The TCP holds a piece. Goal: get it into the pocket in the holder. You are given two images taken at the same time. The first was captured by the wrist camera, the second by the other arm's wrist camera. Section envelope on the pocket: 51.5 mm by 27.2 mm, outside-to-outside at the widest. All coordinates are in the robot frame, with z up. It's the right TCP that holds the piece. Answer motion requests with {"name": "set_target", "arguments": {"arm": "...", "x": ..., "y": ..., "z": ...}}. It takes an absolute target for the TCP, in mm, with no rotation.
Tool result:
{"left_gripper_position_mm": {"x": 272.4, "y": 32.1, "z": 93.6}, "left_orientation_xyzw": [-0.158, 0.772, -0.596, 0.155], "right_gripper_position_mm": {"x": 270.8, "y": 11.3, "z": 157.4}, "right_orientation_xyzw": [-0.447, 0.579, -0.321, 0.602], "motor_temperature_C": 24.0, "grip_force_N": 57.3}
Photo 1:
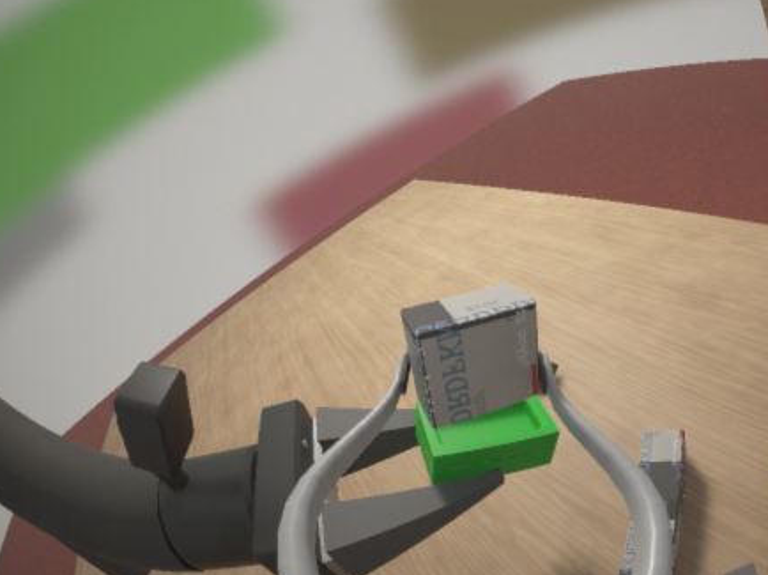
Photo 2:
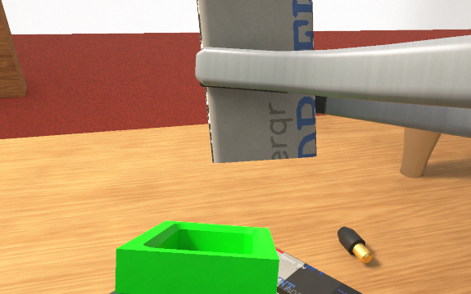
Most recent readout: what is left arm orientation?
[-0.158, 0.772, -0.596, 0.155]
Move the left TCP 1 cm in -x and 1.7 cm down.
{"name": "set_target", "arguments": {"arm": "left", "x": 262.4, "y": 32.1, "z": 76.6}}
